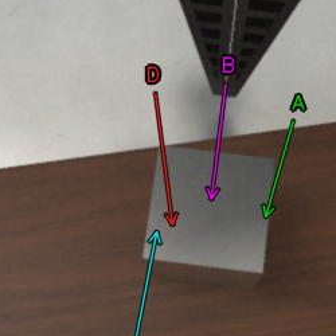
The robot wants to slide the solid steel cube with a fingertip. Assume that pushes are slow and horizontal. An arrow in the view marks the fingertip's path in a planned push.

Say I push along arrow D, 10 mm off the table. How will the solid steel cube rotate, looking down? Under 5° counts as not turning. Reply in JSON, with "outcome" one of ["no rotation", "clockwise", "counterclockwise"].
{"outcome": "counterclockwise"}
